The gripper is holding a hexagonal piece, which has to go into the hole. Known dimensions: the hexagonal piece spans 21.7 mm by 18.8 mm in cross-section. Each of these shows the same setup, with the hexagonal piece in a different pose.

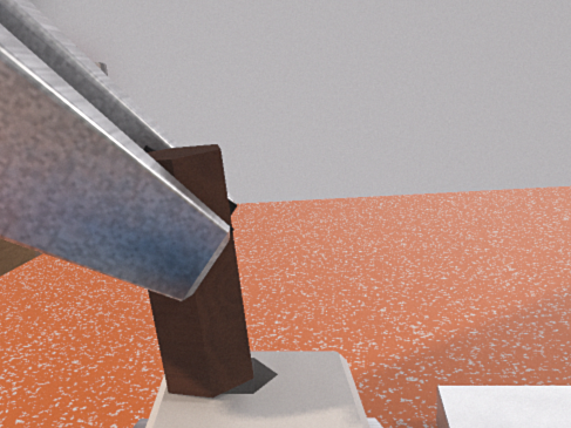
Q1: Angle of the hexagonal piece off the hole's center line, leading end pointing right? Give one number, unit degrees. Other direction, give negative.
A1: 7

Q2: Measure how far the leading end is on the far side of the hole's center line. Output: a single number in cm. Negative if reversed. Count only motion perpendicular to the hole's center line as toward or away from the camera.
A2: -0.3

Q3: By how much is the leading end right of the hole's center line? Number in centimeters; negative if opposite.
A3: -0.4

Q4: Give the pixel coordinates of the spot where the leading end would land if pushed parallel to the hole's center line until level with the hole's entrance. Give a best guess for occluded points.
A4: (210, 380)

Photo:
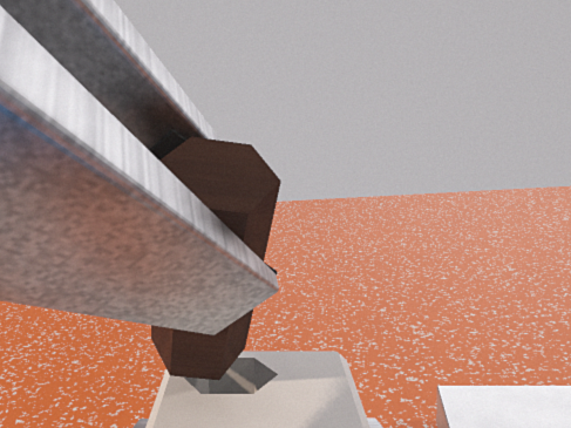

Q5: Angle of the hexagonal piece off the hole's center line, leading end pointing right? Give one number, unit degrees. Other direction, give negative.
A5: -6

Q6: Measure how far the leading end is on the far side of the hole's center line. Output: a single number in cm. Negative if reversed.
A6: 0.2

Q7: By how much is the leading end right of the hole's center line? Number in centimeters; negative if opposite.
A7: -0.7

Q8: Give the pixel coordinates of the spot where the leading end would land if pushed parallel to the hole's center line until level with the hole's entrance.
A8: (199, 371)
